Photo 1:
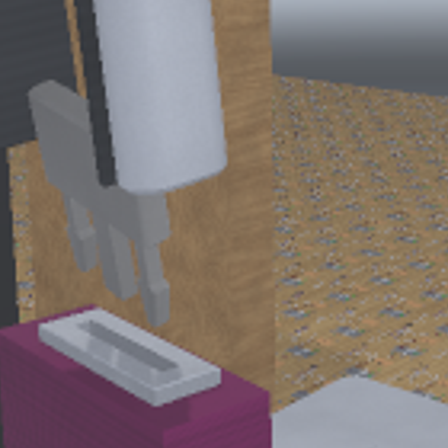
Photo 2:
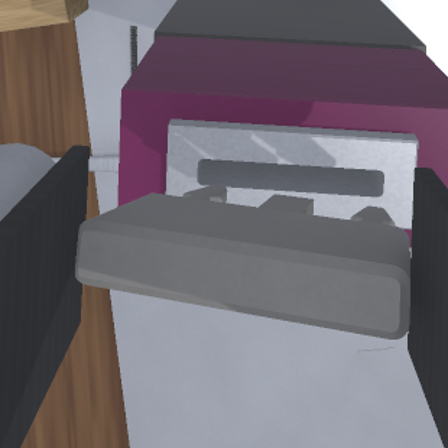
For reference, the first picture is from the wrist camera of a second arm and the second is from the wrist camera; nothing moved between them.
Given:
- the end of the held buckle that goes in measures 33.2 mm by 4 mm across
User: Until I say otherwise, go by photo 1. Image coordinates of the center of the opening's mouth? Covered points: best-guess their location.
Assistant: [124, 344]
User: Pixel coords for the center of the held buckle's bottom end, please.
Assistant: [122, 291]
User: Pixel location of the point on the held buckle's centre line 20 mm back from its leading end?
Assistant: [107, 216]
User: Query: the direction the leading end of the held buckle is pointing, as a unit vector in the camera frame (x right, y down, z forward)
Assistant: [0.13, 0.84, 0.53]
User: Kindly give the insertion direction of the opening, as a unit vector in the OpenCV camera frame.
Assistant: [0.04, 0.97, 0.23]
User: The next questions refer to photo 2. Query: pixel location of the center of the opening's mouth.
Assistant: [290, 178]
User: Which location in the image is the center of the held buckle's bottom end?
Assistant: [293, 208]
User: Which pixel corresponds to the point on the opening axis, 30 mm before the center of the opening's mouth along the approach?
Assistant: [298, 266]
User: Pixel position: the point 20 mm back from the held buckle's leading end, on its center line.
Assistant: [272, 232]
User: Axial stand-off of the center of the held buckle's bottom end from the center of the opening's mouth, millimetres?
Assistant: 12.1 mm
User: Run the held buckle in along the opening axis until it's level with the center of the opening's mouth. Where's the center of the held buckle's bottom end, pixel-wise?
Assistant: [290, 178]
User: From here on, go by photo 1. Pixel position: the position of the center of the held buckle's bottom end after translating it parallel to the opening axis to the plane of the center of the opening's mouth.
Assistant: [124, 344]
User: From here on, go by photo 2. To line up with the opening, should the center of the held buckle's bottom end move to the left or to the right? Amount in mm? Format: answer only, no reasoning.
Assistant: 0.2 mm left
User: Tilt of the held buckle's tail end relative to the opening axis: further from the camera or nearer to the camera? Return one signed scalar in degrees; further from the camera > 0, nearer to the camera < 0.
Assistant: -17
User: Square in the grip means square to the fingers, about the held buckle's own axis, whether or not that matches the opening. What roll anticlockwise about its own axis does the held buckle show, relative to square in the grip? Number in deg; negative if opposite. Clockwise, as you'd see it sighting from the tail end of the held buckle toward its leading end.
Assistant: -2
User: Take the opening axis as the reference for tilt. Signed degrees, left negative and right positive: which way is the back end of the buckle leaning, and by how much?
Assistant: -10°
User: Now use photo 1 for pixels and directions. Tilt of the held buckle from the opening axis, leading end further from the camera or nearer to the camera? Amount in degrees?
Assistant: 19° further
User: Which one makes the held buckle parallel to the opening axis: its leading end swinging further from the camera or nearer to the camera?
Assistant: Nearer
